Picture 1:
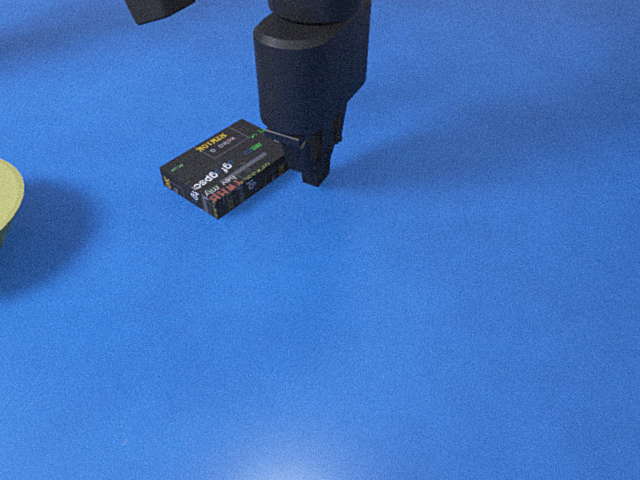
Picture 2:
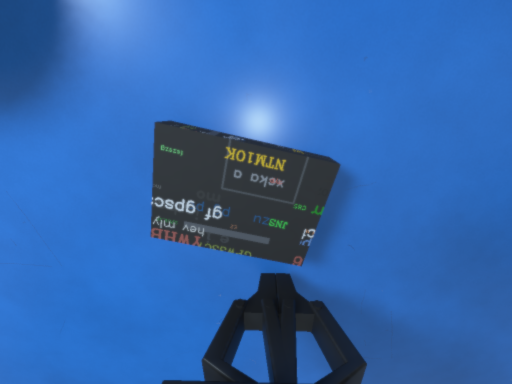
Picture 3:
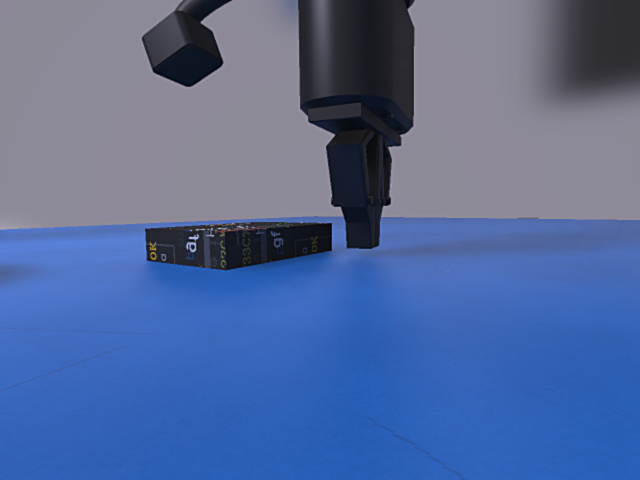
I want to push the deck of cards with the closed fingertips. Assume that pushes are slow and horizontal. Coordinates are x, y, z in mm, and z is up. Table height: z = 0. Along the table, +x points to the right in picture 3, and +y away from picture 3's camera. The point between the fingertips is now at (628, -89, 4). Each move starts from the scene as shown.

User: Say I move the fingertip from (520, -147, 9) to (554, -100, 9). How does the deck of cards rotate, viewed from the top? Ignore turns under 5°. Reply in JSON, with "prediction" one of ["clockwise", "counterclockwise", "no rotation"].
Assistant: {"prediction": "no rotation"}

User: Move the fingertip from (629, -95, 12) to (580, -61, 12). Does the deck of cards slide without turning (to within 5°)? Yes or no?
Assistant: No

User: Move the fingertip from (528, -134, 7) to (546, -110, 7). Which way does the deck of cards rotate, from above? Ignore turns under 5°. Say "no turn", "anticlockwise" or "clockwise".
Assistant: no turn
